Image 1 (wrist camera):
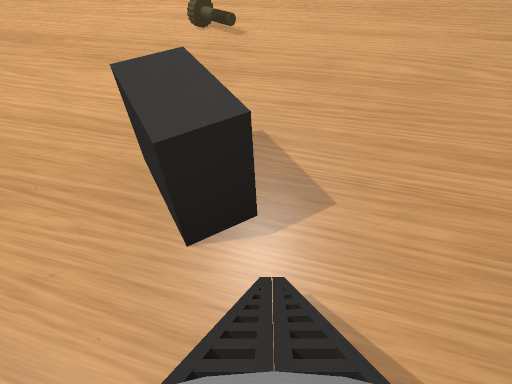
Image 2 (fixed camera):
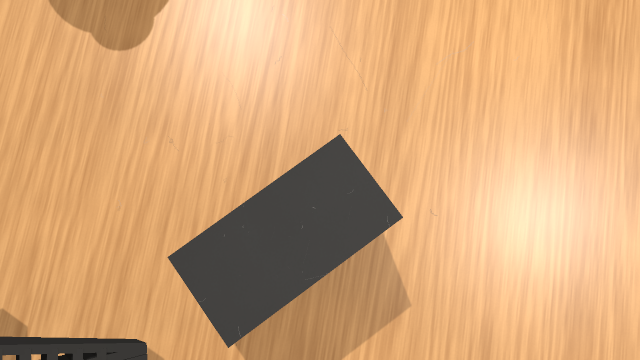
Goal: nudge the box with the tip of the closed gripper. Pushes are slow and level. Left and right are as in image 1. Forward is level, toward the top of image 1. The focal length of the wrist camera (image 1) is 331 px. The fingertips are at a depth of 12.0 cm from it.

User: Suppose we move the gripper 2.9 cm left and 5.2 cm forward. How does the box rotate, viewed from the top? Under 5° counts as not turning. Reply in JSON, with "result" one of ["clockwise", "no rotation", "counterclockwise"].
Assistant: {"result": "no rotation"}

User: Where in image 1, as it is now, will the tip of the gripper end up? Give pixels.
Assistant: [208, 197]

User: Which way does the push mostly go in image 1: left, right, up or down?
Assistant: up

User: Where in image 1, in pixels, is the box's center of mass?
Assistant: [184, 141]

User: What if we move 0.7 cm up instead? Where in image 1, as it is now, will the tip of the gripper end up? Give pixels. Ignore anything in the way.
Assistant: [273, 289]

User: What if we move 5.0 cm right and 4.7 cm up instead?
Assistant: [467, 206]

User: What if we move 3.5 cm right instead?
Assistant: [371, 297]
